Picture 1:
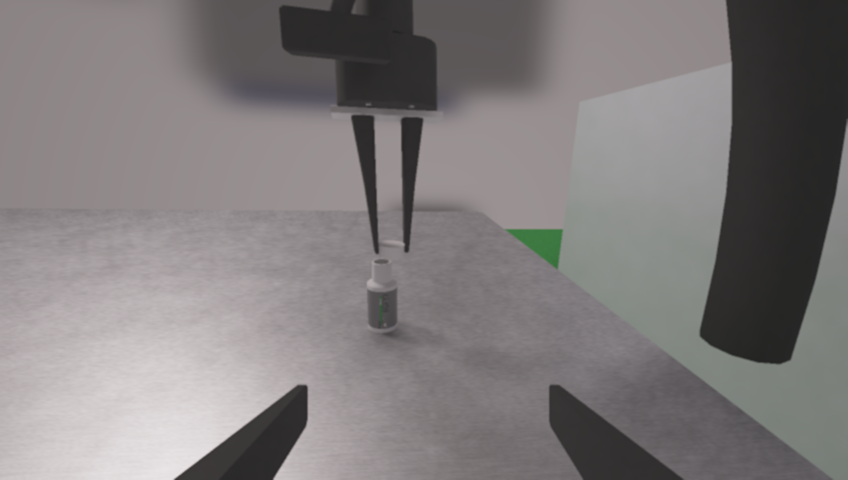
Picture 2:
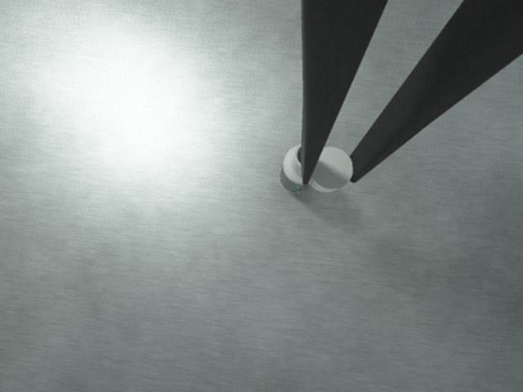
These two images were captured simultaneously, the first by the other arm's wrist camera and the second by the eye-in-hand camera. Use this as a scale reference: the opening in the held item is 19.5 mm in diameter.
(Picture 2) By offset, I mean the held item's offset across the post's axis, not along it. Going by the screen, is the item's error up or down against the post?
The error is down on the screen.
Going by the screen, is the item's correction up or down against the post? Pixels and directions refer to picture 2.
The correction is up on the screen.
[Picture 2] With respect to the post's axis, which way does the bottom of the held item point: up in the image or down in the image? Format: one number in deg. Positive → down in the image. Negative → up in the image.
-1
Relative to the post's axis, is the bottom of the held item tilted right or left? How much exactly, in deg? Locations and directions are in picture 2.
Left, 3°
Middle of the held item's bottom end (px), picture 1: (390, 256)
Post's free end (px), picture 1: (381, 261)
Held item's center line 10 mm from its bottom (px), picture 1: (391, 245)
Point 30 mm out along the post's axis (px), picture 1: (381, 230)
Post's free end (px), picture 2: (309, 155)
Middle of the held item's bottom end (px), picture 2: (325, 172)
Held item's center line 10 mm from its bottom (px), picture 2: (330, 168)
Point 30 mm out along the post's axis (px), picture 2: (319, 138)
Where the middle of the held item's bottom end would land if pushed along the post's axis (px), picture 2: (321, 175)
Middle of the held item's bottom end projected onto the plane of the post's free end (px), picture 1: (391, 265)
